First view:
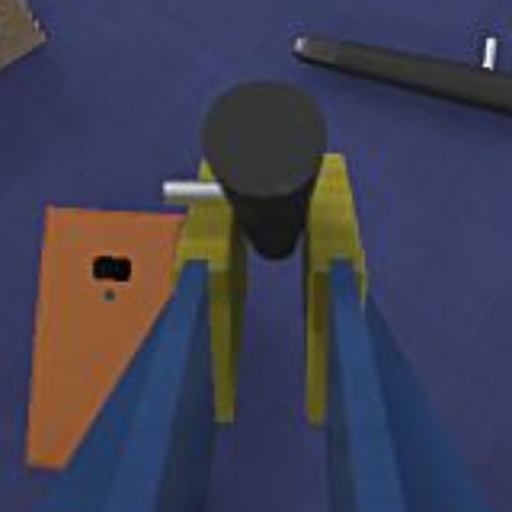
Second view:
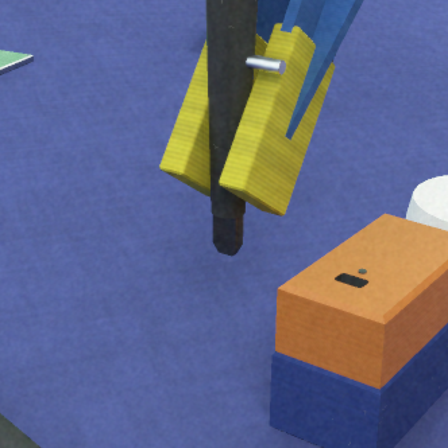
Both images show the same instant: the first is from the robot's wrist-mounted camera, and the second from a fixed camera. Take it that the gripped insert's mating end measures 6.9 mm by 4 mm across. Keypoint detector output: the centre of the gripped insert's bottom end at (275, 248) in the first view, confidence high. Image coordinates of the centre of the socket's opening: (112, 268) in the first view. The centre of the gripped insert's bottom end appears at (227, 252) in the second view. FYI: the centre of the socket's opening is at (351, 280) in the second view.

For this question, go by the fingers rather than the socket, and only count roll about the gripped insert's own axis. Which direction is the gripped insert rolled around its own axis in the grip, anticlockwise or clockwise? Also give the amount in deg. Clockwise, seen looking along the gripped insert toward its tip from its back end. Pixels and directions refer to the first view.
0°

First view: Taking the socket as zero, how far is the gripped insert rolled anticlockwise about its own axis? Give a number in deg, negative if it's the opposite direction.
2

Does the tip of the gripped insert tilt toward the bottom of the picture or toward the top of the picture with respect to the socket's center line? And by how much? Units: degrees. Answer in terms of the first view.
0°

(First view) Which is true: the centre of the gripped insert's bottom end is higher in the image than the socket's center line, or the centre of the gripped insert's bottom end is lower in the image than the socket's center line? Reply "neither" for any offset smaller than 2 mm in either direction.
Higher

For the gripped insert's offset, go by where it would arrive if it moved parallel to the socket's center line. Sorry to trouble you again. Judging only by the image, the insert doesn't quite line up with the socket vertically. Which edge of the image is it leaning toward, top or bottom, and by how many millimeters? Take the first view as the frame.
Top, 4.4 mm

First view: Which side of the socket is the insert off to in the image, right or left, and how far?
Right, 30.8 mm
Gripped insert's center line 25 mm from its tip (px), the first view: (273, 224)
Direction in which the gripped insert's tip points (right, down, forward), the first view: [0.00, 0.34, 0.94]
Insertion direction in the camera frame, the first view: [0.00, 0.34, 0.94]
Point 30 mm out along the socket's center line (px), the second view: (359, 157)
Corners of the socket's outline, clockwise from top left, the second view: (332, 279), (342, 272), (370, 281), (361, 288)
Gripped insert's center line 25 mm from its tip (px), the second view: (229, 153)
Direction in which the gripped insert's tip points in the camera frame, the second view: [-0.05, 0.93, 0.36]
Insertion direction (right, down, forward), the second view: [-0.05, 0.93, 0.36]
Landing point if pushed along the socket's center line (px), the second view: (227, 253)
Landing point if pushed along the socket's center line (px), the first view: (276, 248)

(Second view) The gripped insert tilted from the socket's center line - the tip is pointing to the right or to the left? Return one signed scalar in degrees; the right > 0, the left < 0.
0
